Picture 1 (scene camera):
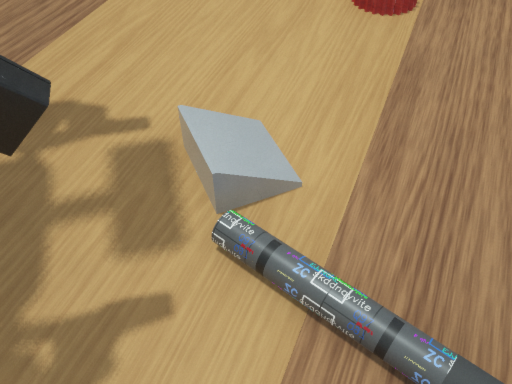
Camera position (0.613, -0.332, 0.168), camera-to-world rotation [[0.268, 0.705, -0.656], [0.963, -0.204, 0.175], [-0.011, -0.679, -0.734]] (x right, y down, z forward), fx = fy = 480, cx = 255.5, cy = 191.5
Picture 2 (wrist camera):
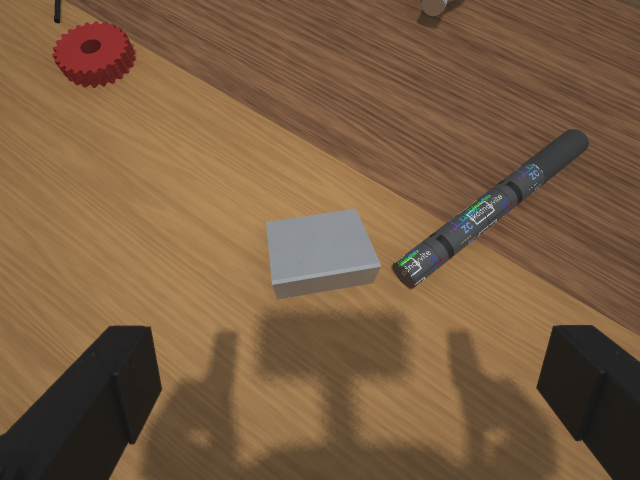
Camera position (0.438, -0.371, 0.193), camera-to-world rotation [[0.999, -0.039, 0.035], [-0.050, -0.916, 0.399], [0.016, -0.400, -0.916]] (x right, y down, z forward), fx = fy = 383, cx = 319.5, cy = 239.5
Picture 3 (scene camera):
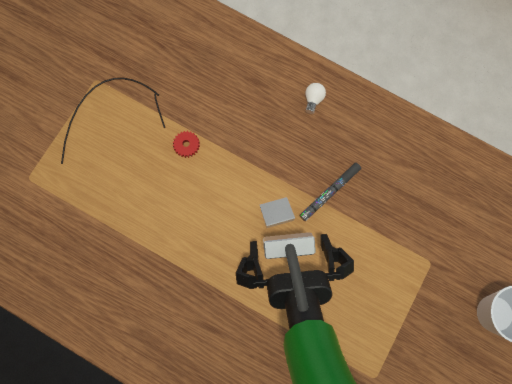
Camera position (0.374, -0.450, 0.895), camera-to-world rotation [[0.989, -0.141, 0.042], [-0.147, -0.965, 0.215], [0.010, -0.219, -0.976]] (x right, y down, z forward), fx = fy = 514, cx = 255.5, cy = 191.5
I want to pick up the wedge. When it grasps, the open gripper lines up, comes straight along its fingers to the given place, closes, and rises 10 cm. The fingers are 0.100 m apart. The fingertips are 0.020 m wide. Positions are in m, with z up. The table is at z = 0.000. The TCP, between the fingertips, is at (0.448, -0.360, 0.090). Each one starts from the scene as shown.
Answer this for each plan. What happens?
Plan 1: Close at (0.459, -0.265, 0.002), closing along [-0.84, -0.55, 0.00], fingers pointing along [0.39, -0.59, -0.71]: A finger hits the table on the way in.
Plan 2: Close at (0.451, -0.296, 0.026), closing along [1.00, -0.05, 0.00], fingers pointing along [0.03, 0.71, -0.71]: It slips out as the fingers close.
